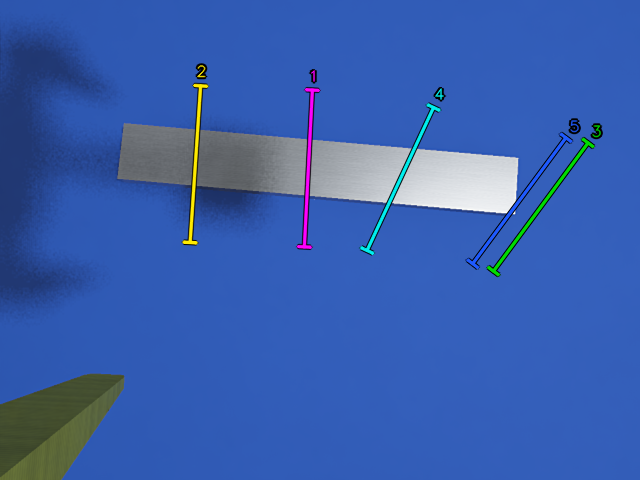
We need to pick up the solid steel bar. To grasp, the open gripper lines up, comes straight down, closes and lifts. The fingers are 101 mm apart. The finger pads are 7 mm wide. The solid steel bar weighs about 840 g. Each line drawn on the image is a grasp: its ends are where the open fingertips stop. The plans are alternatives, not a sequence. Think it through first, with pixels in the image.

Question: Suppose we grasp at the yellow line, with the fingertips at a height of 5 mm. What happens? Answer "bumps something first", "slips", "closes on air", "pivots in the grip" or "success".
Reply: Open fingertips: [190, 242] and [200, 85]
Way in: clear.
The fingers overlap it by 7 mm from their tips.
Width at the pads: 35 mm
Once gripped, the pads press on it head-on.
Weight: about 840 g
Center of mass: [318, 170], 78 mm horizontally from the middle of where it's gripped
That's more twist than the pads can resist.
Answer: pivots in the grip

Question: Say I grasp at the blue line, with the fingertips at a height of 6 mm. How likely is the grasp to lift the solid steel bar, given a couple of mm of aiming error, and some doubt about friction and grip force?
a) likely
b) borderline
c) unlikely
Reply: Open fingertips: [472, 263] and [565, 137]
Way in: clear.
The fingers overlap it by 6 mm from their tips.
They only catch its edge, so the first finger pushes it aside.
Answer: c

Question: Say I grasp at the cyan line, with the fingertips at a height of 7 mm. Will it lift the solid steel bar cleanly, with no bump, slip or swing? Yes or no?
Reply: Open fingertips: [367, 250] and [433, 107]
Way in: clear.
The fingers overlap it by 6 mm from their tips.
Width at the pads: 39 mm
Once gripped, the pads press on it about 20° from head-on.
Weight: about 840 g
Center of mass: [318, 170], 52 mm horizontally from the middle of where it's gripped
That's more twist than the pads can resist.
Answer: No

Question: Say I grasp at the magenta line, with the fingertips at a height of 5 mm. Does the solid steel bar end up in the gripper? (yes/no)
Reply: Open fingertips: [304, 246] and [312, 90]
Way in: clear.
The fingers overlap it by 7 mm from their tips.
Width at the pads: 35 mm
Once gripped, the pads press on it head-on.
Weight: about 840 g
Center of mass: [318, 170], 7 mm horizontally from the middle of where it's gripped
The pads can hold that.
Answer: yes
